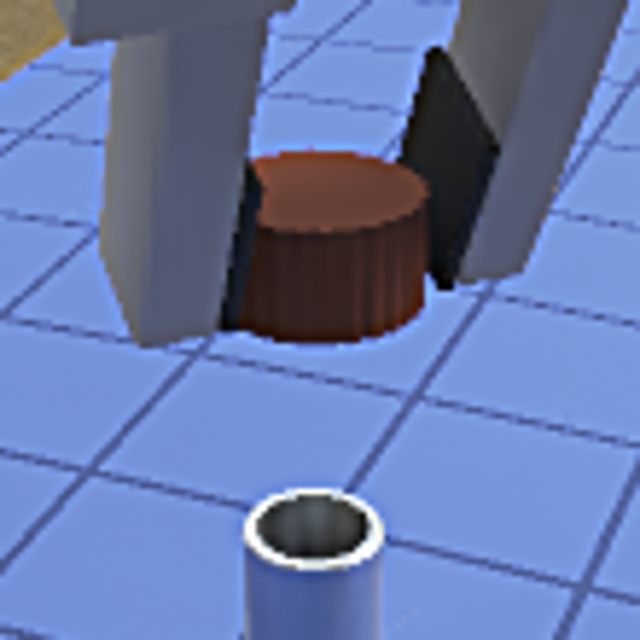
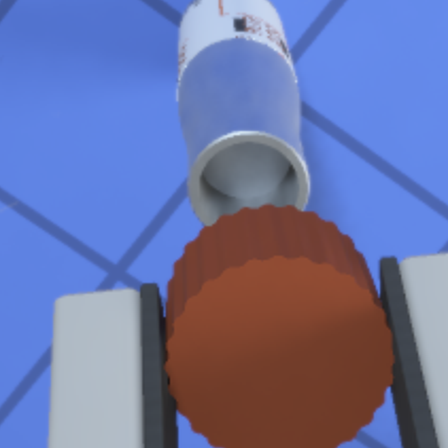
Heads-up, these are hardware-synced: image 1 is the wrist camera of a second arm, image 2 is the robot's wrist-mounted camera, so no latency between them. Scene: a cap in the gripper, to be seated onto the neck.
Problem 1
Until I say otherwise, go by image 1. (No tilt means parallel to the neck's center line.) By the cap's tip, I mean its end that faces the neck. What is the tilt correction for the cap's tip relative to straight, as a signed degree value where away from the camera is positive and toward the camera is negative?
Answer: +2°

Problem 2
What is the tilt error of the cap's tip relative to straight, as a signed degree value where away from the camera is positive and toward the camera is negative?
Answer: -2°
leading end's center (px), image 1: (318, 298)
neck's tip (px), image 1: (313, 526)
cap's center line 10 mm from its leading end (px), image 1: (317, 222)
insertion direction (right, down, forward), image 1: [0.07, 0.76, 0.65]
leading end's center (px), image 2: (270, 301)
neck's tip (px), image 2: (248, 188)
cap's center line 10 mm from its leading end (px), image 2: (277, 342)
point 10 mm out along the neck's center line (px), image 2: (252, 217)
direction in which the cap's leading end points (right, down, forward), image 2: [-0.02, -0.21, 0.98]
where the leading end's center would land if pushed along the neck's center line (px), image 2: (255, 188)
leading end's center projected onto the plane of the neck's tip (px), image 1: (320, 525)
